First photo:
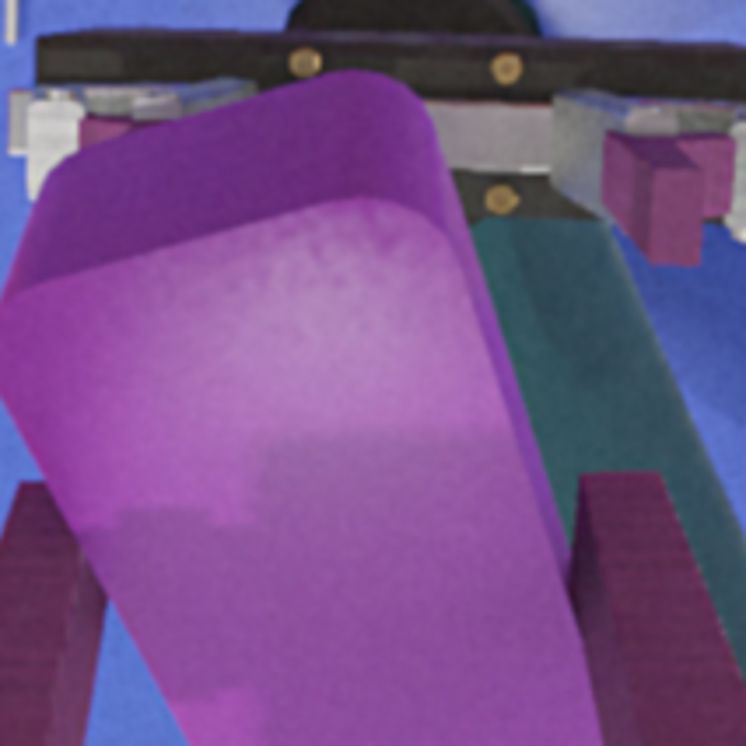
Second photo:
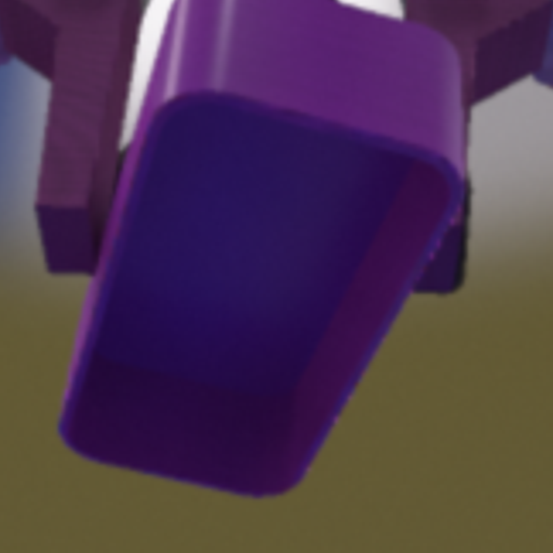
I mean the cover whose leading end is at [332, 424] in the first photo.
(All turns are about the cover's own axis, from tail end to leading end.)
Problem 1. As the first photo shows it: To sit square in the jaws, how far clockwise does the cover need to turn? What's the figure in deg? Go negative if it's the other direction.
16.7

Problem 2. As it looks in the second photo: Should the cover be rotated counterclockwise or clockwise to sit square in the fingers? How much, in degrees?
16.7° counterclockwise

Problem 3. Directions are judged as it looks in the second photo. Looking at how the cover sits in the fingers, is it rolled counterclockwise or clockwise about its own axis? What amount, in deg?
16.7° clockwise

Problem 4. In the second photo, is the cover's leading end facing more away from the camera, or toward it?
toward
